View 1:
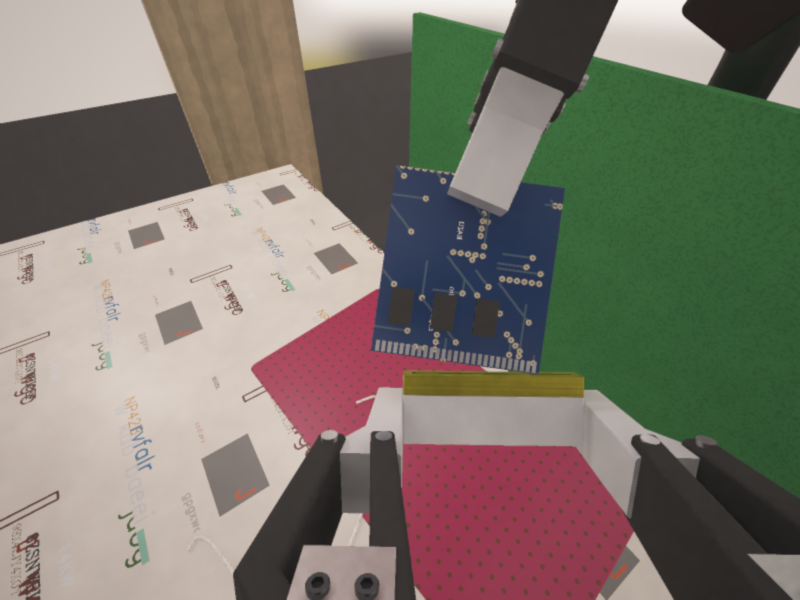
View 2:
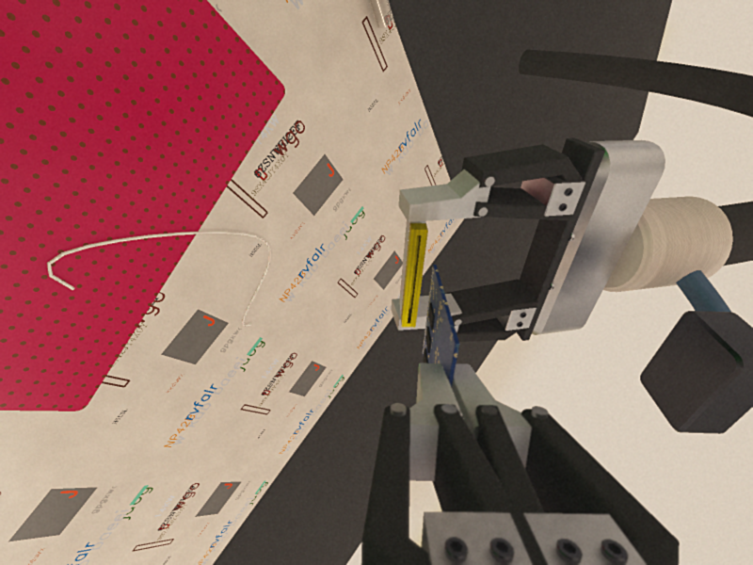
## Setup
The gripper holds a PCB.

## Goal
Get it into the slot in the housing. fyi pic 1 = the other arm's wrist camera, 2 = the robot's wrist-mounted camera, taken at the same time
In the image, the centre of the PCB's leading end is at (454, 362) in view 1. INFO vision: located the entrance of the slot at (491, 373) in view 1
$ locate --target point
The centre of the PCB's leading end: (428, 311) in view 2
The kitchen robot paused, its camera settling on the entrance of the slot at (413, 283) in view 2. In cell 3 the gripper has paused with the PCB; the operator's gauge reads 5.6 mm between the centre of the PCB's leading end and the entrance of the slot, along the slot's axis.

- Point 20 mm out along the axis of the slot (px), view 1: (491, 317)

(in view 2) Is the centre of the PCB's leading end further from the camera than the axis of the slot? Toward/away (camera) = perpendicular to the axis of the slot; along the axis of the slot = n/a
Yes

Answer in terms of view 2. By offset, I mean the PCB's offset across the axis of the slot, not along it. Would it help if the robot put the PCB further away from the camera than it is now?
No
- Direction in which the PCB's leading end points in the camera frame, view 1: [-0.14, 0.99, 0.01]
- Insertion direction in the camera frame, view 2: [0.00, -0.59, 0.81]

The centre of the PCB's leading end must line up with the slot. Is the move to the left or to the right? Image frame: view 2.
Left

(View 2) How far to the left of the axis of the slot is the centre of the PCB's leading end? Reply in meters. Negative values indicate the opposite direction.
-0.0055
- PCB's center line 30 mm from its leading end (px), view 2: (436, 348)
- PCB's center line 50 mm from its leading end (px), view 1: (474, 212)

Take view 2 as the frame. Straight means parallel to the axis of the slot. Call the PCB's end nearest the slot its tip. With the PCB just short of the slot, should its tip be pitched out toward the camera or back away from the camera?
Out toward the camera

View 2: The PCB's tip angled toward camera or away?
away
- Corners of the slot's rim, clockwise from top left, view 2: (416, 236), (421, 236), (410, 322), (407, 322)
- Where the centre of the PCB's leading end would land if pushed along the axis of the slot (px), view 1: (453, 379)

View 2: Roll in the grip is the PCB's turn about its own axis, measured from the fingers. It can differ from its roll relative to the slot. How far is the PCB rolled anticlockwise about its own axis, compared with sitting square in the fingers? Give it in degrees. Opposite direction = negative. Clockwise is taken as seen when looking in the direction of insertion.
-0.1
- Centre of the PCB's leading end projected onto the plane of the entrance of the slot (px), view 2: (427, 305)
